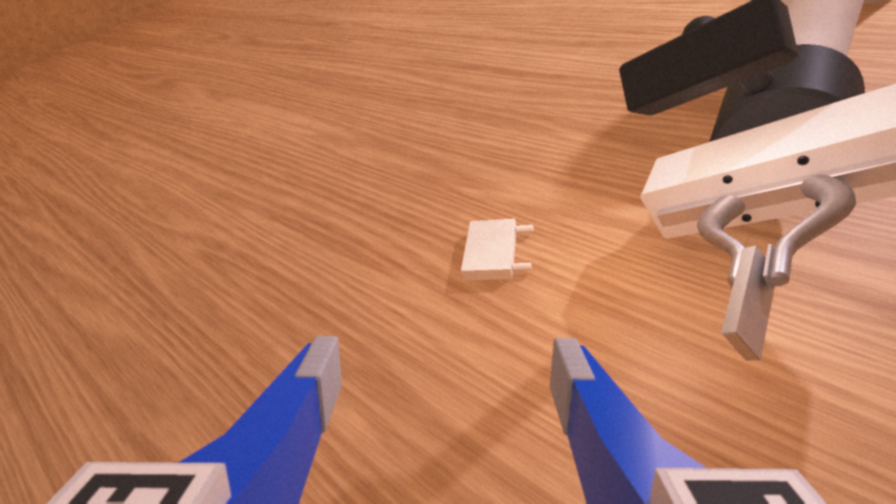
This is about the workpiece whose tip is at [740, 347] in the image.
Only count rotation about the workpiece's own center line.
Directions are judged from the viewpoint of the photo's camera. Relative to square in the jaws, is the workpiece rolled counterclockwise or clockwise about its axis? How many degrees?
9 deg counterclockwise
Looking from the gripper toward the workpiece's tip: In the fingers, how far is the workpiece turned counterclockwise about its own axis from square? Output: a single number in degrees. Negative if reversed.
-9
